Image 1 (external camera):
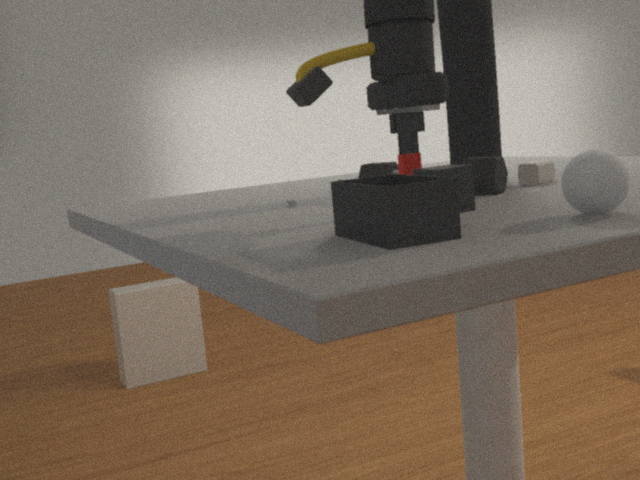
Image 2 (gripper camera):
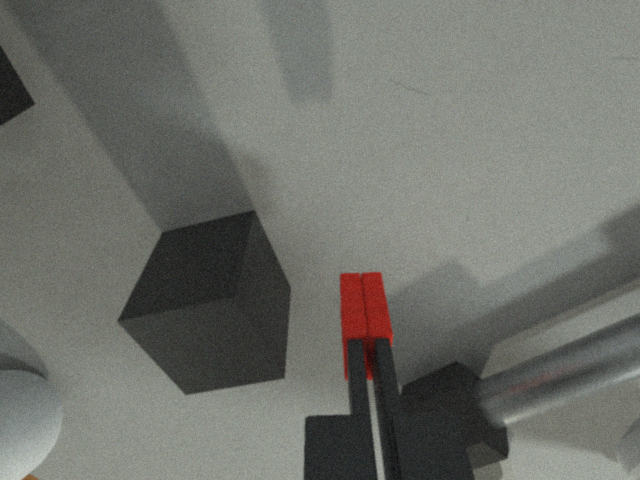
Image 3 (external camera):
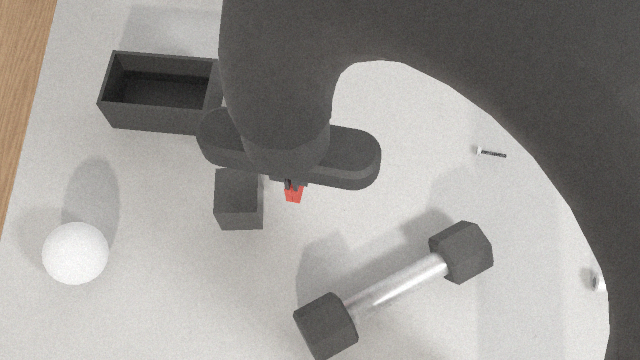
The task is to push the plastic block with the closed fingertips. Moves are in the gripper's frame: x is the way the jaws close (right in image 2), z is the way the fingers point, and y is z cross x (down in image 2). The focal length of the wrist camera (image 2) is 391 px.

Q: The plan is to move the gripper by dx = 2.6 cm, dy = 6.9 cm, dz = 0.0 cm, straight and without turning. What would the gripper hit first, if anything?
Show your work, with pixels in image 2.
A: Path of the gripper's tip: (359, 295) to (414, 399)
Height above the table: 3.6 cm to 3.6 cm
Nothing is in the way.
Answer: Nothing
